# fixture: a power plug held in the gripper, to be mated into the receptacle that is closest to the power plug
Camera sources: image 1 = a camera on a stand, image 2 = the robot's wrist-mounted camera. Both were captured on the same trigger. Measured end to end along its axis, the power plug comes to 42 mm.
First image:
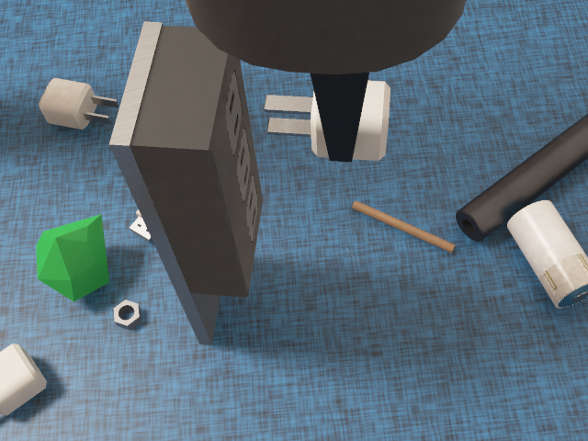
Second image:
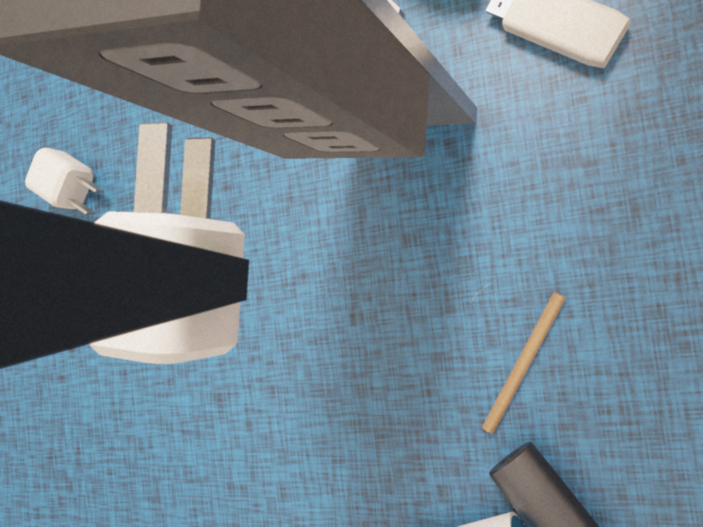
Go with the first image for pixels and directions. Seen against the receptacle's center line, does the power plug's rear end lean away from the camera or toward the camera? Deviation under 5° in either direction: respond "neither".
neither
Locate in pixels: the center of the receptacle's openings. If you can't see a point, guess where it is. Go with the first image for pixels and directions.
[234, 114]
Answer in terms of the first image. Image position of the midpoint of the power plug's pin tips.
[266, 114]
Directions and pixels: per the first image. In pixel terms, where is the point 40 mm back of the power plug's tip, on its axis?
[381, 121]
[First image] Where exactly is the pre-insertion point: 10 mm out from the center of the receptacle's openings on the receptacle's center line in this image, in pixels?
[262, 115]
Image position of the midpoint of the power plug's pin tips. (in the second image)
[179, 130]
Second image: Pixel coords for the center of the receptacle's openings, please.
[185, 71]
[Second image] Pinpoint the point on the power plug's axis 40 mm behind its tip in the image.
[165, 341]
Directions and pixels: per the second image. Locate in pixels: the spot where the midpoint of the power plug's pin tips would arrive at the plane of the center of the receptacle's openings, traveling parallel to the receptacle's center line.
[183, 70]
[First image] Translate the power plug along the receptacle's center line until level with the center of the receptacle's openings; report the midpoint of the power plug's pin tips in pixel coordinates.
[234, 113]
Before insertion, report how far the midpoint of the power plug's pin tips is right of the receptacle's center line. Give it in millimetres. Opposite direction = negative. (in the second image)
-0.4
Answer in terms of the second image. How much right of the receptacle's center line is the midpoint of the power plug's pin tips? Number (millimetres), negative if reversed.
-0.4
